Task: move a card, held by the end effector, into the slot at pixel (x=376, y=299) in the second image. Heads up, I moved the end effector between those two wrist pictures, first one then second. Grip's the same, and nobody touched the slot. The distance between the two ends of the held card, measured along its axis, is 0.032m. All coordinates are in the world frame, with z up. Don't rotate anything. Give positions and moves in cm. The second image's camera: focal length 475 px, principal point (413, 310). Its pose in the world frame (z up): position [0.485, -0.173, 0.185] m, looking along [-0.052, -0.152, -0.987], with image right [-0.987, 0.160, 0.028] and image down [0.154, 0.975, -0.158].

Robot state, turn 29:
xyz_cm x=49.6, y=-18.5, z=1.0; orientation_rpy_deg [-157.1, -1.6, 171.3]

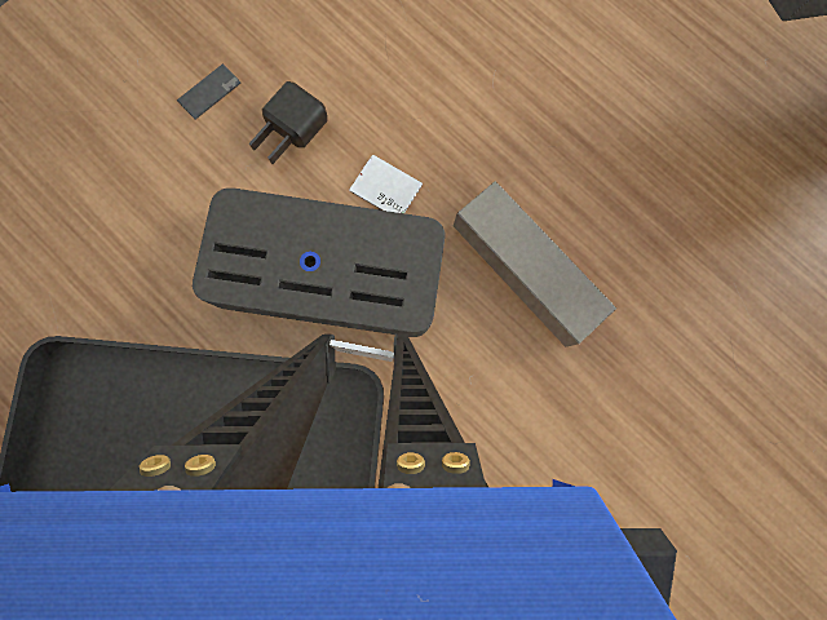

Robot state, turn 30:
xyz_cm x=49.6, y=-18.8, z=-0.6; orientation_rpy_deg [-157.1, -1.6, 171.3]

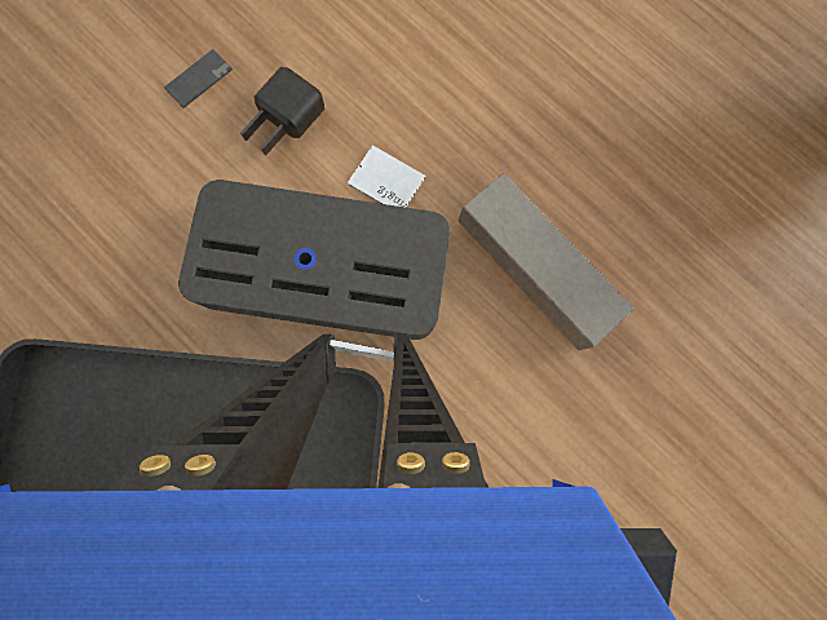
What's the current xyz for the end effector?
x=49.6, y=-18.8, z=-0.6

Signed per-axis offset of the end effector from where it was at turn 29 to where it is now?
x=0.0, y=-0.3, z=-1.6

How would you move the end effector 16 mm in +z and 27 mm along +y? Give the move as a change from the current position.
x=0.0, y=2.7, z=1.6

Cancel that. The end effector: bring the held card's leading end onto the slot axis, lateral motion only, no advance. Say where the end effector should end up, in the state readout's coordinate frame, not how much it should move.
x=48.8, y=-21.2, z=-0.6
